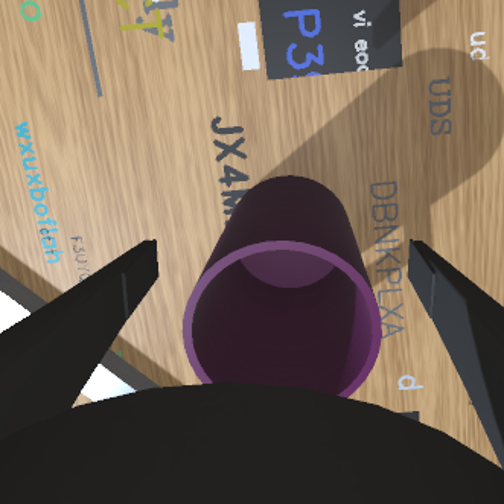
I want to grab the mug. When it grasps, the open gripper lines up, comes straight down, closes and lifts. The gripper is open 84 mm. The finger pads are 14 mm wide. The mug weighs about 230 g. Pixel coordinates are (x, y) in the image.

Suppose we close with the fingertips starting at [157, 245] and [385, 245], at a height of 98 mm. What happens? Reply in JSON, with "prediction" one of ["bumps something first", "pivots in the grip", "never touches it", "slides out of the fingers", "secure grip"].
{"prediction": "slides out of the fingers"}
